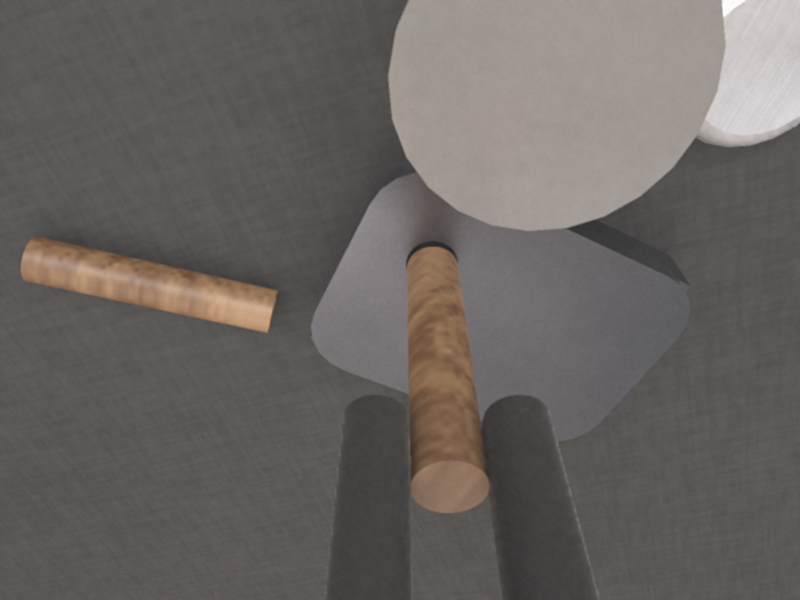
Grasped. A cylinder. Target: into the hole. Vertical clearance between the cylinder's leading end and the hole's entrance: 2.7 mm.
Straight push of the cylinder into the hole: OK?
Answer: Yes. It's lined up and straight, so slide it straight in.
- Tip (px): (432, 269)
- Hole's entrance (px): (432, 263)
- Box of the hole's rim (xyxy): [406, 241, 457, 285]
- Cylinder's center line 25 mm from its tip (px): (437, 326)
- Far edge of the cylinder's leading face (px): (434, 290)
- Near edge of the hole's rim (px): (430, 241)
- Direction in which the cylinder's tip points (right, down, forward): [0.00, -0.56, 0.83]
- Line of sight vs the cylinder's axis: 32°
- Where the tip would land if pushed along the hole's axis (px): (432, 264)
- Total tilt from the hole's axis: 0°
